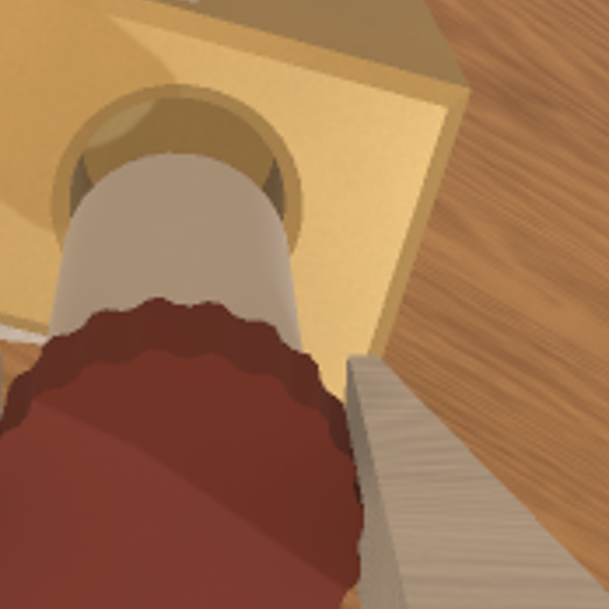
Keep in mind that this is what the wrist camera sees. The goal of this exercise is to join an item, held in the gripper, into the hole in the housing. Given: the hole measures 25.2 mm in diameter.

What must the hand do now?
It's lined up and straight, so push it straight in.
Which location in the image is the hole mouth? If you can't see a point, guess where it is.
(177, 207)
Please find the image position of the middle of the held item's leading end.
(176, 259)
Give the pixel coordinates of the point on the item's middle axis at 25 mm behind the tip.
(174, 340)
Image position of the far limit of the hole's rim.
(174, 310)
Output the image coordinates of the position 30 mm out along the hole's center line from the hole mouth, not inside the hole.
(175, 291)
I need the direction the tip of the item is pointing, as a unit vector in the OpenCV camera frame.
[0.01, -0.33, 0.94]
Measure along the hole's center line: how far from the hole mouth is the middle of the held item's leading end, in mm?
19.5 mm
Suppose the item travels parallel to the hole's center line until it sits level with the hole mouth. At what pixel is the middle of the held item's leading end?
(177, 207)
